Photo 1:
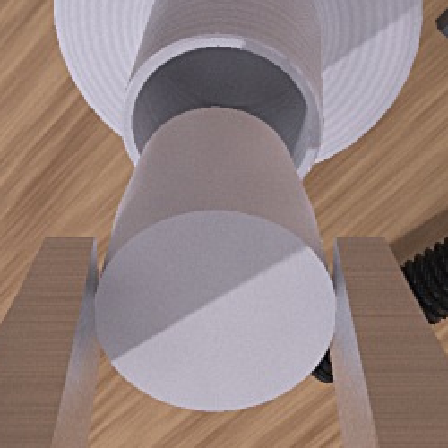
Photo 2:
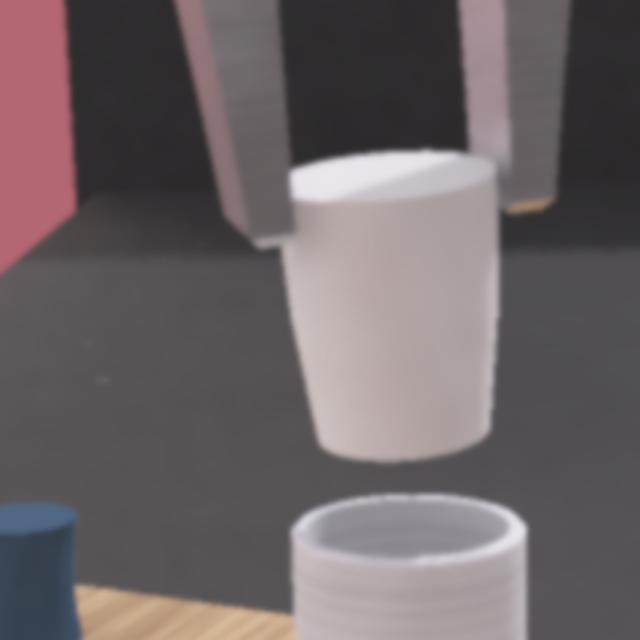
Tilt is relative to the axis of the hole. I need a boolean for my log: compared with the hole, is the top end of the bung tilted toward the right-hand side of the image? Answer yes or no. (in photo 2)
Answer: no

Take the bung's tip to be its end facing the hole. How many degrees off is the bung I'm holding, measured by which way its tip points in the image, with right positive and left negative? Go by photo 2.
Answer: 3.1°

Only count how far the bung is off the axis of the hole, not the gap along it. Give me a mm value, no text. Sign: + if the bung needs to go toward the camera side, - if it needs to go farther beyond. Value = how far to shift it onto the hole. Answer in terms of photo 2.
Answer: 1.0

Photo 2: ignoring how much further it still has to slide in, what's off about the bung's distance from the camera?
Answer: it's too far

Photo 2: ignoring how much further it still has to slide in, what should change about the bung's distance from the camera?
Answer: make it closer

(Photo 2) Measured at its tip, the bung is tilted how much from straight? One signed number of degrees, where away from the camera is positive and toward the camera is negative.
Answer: +4.3°

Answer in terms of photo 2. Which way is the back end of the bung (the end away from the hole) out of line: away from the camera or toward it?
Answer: Toward it

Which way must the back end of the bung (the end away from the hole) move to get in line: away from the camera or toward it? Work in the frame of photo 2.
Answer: Away from the camera
